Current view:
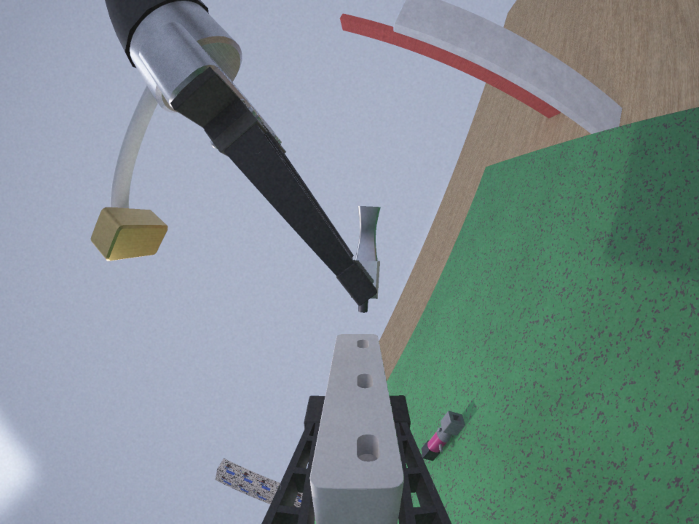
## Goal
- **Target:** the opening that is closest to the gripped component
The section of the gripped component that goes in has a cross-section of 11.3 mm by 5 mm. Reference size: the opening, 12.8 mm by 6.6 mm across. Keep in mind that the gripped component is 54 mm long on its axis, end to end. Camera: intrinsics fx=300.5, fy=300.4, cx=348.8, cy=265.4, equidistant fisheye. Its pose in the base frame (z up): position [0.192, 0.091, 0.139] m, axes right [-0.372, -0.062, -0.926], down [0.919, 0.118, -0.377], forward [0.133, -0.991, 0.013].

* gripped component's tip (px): (362, 310)
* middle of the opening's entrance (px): (363, 343)
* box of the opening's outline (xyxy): [357, 339, 369, 348]
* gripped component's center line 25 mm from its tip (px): (365, 264)
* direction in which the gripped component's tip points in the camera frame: [-0.05, 0.99, 0.12]
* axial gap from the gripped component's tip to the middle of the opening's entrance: 19.5 mm
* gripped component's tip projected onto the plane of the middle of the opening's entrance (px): (362, 343)
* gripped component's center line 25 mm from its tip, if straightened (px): (362, 264)
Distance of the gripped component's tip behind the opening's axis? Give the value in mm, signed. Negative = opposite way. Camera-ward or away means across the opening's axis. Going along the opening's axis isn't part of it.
0.1
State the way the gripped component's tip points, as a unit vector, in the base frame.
[0.95, 0.00, -0.33]
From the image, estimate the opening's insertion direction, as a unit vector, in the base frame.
[0.92, 0.00, -0.38]
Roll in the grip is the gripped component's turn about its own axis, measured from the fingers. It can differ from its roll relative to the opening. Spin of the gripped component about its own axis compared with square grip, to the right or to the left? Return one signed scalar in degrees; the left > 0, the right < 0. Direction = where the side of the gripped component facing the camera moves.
0
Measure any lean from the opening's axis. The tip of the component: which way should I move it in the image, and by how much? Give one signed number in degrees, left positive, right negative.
-3°
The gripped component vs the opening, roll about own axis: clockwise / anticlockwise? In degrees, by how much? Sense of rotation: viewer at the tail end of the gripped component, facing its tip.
0 degrees
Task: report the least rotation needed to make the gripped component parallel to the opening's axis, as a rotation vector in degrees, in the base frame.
[0, 3, 0]
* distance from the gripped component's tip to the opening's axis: 0.2 mm
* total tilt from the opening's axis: 3 degrees
